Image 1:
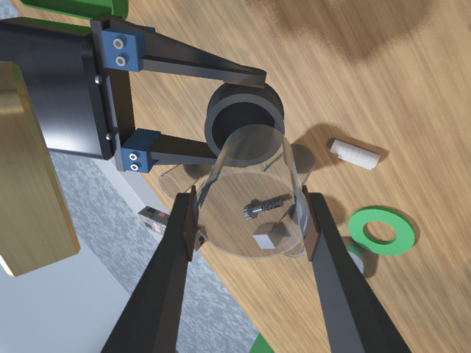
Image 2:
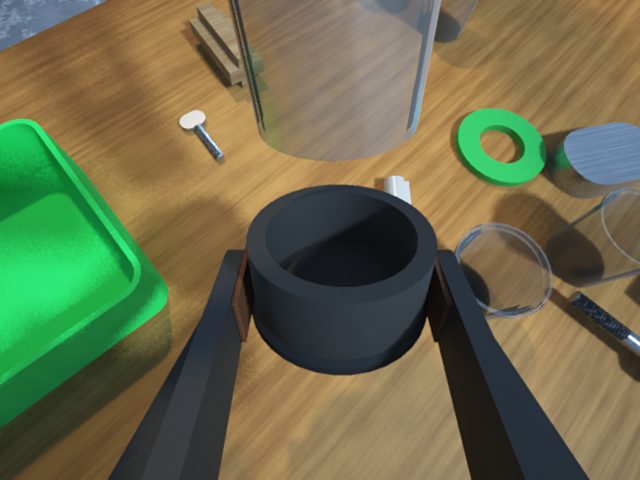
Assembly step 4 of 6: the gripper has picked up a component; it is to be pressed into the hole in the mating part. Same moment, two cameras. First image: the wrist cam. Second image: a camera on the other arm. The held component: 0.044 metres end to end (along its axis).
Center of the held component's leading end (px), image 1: (257, 156)
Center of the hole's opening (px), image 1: (244, 133)
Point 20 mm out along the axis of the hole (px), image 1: (243, 152)
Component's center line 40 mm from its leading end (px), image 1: (250, 211)
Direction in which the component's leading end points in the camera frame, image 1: [0.12, -0.54, 0.83]
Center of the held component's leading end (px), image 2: (337, 119)
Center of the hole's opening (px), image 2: (341, 231)
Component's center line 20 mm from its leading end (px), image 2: (334, 10)
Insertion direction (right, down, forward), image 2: [0.00, 0.79, 0.62]
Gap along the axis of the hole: 24.8 mm
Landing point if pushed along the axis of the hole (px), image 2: (334, 215)
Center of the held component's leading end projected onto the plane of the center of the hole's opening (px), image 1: (256, 132)
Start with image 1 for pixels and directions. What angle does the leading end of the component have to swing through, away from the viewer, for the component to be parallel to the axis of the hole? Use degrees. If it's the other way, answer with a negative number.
-4
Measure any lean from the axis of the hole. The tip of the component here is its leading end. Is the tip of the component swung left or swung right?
It's swung right.
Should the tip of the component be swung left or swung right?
It should be swung left.
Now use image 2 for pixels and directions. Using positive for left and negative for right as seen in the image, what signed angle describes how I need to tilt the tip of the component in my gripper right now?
3°
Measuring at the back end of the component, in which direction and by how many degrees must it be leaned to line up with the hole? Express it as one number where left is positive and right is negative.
-3°
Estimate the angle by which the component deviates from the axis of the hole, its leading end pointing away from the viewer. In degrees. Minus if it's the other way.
5
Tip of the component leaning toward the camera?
No
